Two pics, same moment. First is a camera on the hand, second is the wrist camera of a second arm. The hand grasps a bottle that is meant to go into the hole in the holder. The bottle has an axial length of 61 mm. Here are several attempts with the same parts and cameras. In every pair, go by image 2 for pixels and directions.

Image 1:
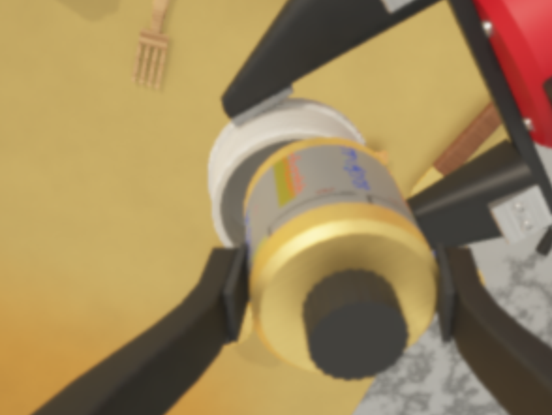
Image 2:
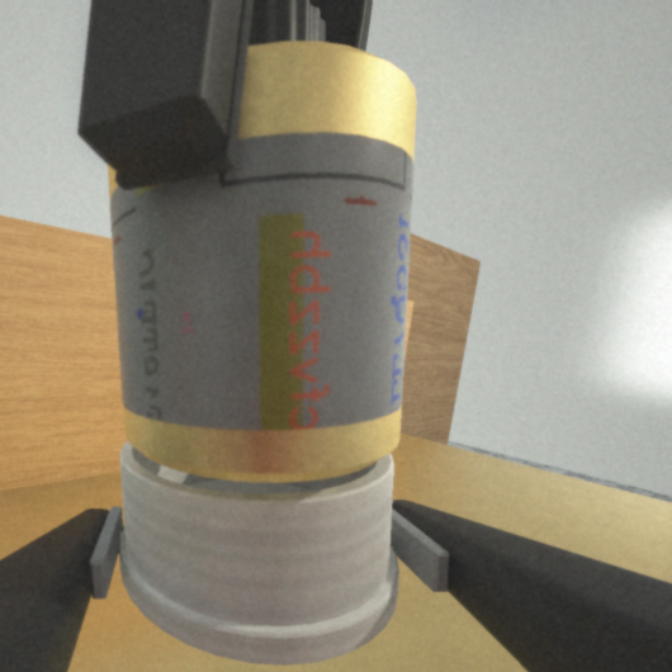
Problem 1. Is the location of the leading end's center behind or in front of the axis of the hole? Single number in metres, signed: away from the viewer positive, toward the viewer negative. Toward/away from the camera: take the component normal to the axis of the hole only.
-0.0076

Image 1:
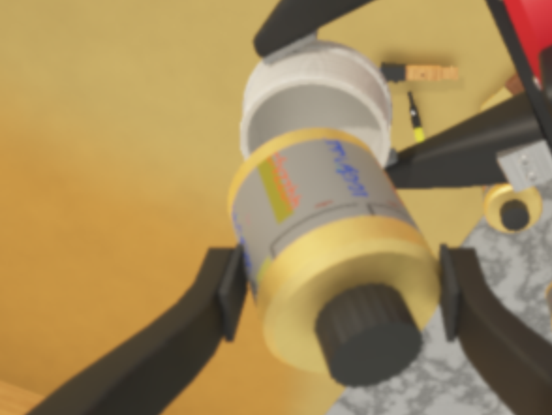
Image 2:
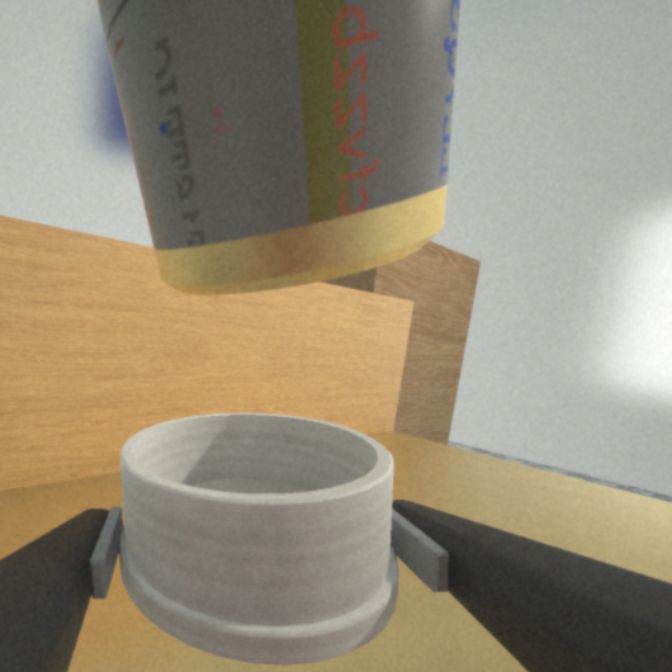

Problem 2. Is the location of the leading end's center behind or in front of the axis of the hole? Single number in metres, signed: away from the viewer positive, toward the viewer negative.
-0.0014

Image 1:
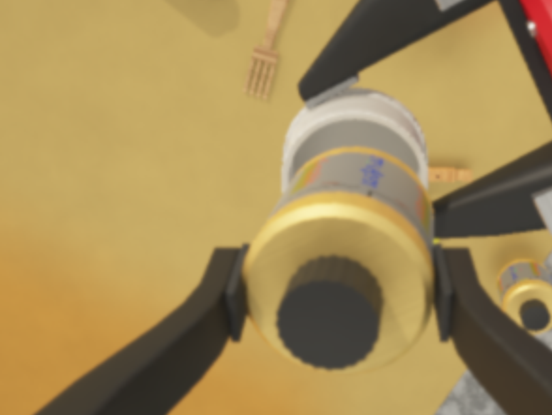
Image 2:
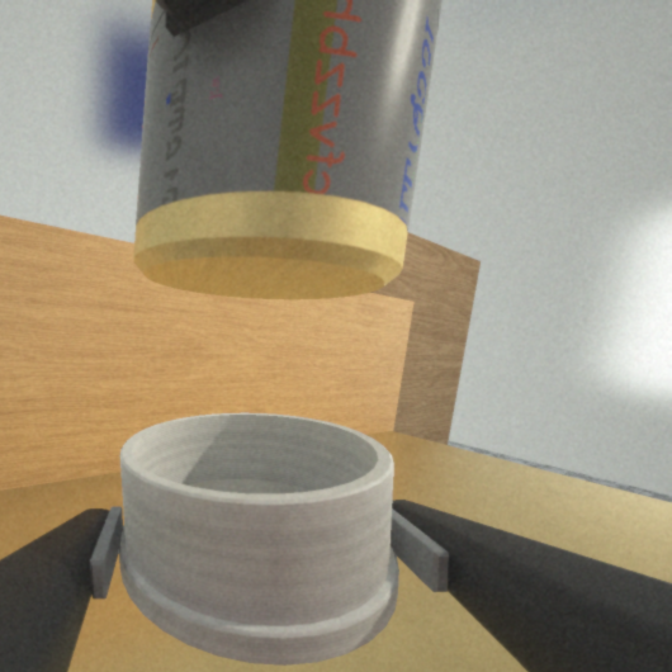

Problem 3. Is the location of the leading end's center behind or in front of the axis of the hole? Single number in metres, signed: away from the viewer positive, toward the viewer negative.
-0.0019

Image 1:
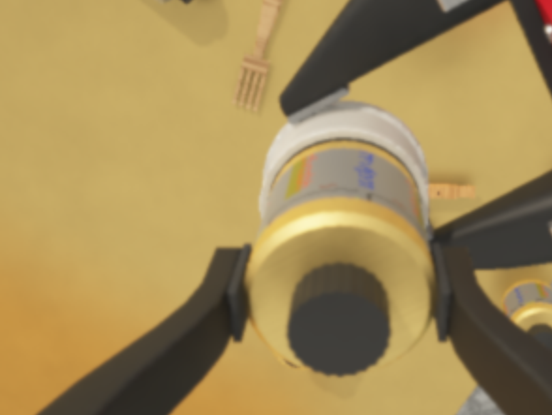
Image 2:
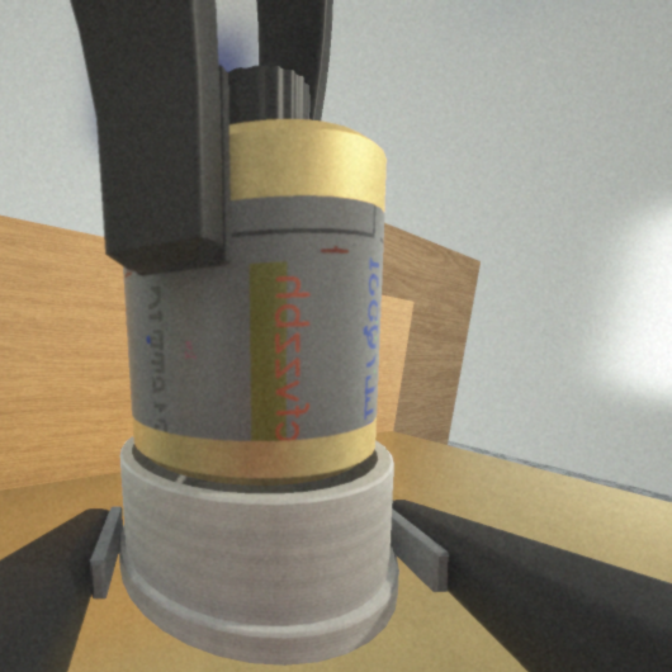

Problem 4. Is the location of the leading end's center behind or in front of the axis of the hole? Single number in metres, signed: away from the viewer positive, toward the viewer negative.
0.0000

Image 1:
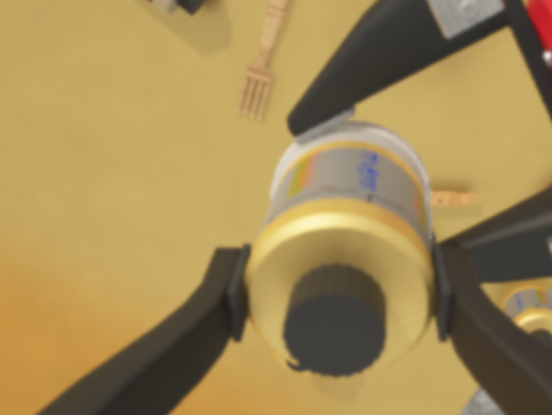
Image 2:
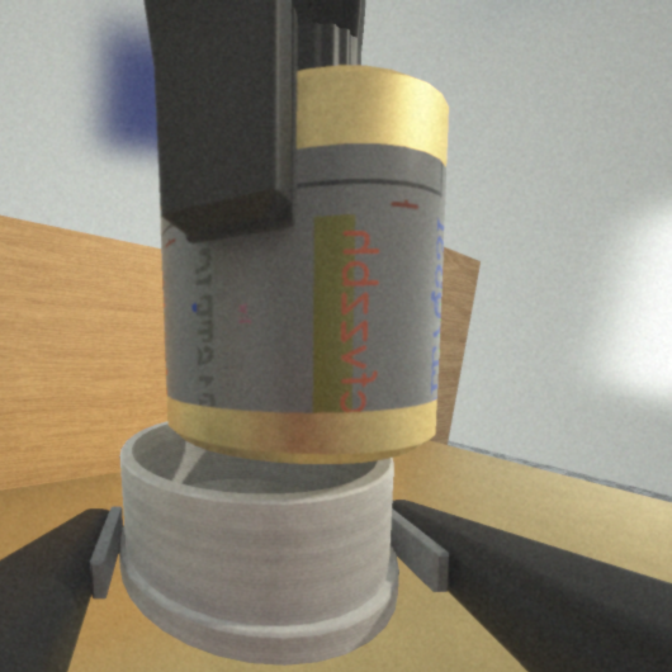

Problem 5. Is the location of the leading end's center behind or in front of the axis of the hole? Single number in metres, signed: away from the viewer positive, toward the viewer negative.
-0.0024

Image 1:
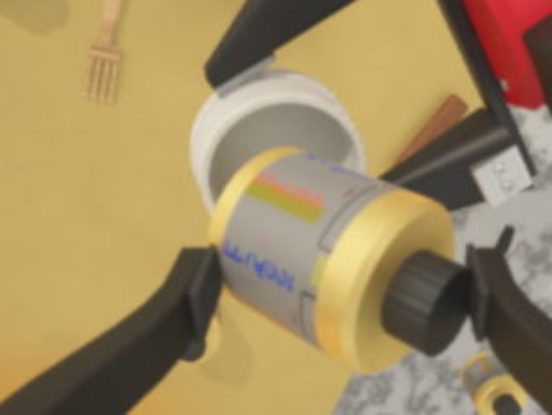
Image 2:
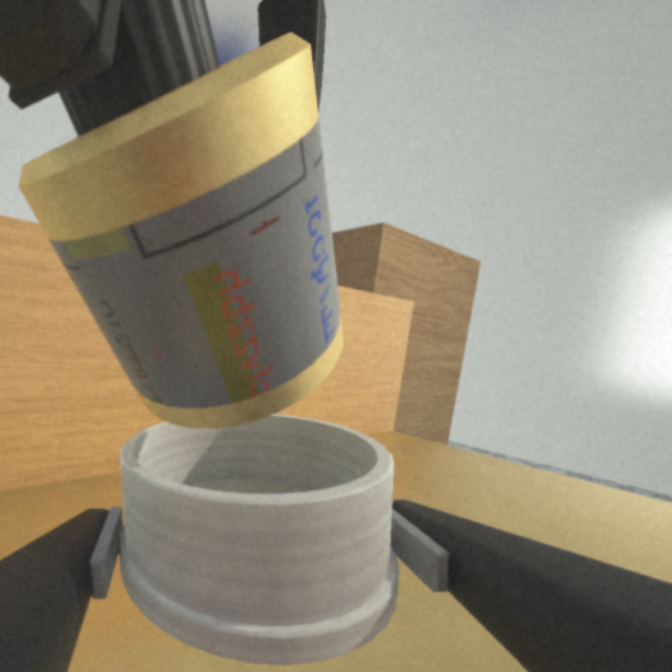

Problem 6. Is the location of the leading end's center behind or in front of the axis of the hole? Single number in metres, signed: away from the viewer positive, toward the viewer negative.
0.0107
